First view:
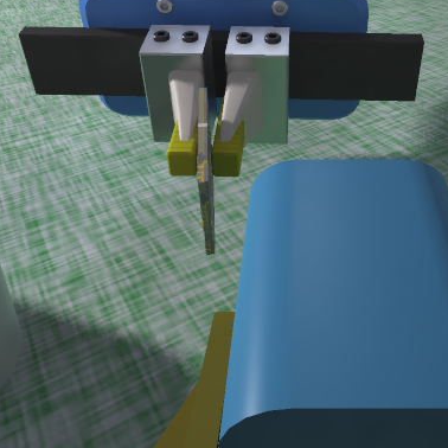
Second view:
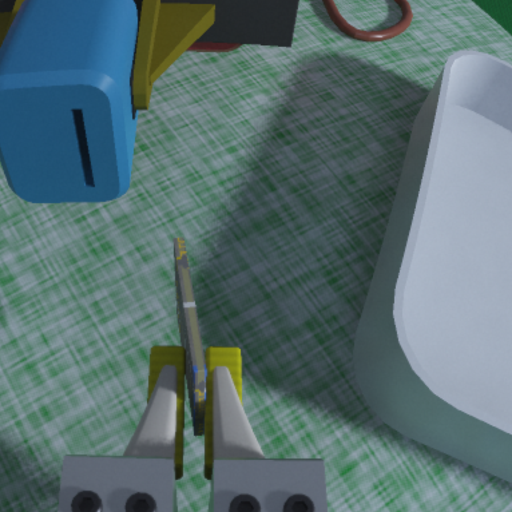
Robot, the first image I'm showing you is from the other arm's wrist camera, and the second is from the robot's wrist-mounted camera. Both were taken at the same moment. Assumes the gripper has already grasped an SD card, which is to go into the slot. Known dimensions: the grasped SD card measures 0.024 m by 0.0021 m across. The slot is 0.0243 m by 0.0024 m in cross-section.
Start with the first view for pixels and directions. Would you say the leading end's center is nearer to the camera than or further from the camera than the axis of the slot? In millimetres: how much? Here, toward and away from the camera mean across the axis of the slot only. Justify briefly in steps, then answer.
The first view: leading end at (206, 220), slot at (310, 253)
The second view: leading end at (179, 277), slot at (83, 150)
Let g be the gap along the axis, d the offset away from the first view's camera, and s the offset to the right in the first view
s ≈ -19.9 mm
In the first view it looks 7.0 mm out along the axis: 0.71 g - 0.7 d - 0.1 s = 7.0
In the second view it looks 22.7 mm out along the axis: 0.7 g + 0.66 d + 0.27 s = 22.7
Solving: g = 23.9 mm, d = 17.1 mm
So: 17.1 mm further
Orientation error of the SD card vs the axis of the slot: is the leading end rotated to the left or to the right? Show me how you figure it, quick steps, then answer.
Leading end at (206, 220)
30 mm back along its center line: (205, 129)
If it were straight, that would be at (223, 142)
The difference has a component of 18.2 px to the left
At about 3.89 px/mm, that's 18.2 / 3.89 = 4.7 mm
Its back end leans asin(4.7 / 30) = 9° that way, so its leading end points to the right
So: Right
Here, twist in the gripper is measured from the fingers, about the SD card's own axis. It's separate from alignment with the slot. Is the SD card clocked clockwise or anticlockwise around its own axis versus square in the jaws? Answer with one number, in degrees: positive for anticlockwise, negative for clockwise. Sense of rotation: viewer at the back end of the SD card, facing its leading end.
1
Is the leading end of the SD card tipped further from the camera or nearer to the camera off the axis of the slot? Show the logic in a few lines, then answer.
Leading end at (206, 220)
30 mm back along its center line: (205, 129)
If it were straight, that would be at (223, 142)
The difference has a component of 12.8 px nearer to the camera
At about 3.2 px/mm, that's 12.8 / 3.2 = 4.0 mm
Its back end leans asin(4.0 / 30) = 8° that way, so its leading end points further from the camera
So: Further
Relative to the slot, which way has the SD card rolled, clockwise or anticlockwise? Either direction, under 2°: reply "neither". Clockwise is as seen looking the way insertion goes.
neither
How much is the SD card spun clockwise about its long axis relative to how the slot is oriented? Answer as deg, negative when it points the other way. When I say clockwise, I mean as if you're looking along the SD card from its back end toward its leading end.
-1
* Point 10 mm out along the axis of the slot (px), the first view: (309, 212)
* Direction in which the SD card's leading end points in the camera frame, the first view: [0.14, 0.62, -0.78]
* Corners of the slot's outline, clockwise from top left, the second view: (70, 109), (81, 108), (95, 187), (84, 187)
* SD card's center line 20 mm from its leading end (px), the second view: (191, 353)
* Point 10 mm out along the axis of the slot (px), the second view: (77, 182)
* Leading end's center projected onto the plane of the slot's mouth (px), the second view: (182, 194)
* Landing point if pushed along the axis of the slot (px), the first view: (187, 313)
